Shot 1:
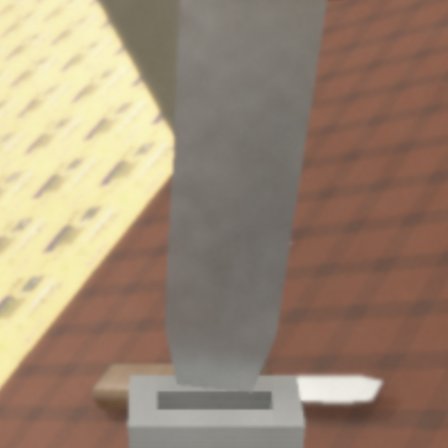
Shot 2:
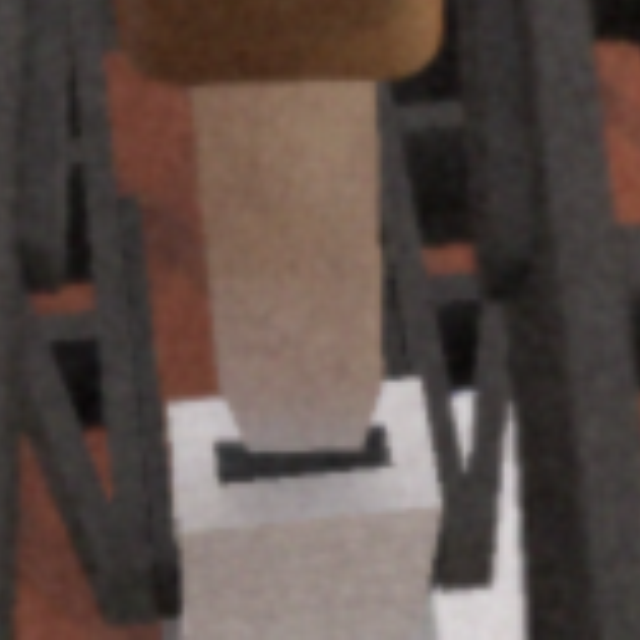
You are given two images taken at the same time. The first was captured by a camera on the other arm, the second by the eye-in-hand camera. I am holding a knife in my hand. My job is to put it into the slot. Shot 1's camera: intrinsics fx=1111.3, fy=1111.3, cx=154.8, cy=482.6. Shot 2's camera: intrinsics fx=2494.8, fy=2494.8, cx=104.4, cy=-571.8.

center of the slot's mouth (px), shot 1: (214, 400)
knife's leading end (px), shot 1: (214, 385)
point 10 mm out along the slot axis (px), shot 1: (218, 313)
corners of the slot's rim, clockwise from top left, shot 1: (156, 391), (271, 391), (274, 409), (156, 409)
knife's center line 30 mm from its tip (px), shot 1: (242, 110)
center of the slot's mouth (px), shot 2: (302, 453)
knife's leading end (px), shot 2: (304, 445)
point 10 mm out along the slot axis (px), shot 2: (305, 393)
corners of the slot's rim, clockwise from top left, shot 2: (213, 440), (386, 423), (393, 466), (218, 484)
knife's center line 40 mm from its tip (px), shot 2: (281, 56)
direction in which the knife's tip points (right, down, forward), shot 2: [0.08, 0.79, 0.61]
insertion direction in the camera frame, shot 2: [0.04, 0.68, 0.73]
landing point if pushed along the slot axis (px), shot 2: (304, 455)
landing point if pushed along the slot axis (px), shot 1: (214, 399)
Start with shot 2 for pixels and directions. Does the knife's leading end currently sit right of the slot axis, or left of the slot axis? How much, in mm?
right, 0.1 mm
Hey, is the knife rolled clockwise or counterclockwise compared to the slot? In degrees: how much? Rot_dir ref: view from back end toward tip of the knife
clockwise, 6 degrees
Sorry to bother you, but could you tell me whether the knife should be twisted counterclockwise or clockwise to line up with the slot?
Counterclockwise
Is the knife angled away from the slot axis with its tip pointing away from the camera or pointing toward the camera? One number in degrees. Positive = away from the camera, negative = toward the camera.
-9
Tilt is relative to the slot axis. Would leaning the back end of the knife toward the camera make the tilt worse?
No
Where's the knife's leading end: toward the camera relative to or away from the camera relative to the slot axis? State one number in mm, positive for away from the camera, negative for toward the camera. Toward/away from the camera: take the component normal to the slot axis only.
-0.1
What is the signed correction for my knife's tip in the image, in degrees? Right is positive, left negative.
-3°
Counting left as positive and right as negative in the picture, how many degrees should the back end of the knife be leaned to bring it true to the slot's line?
-3°
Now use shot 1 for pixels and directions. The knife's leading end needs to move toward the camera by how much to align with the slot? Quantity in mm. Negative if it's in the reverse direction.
0.1
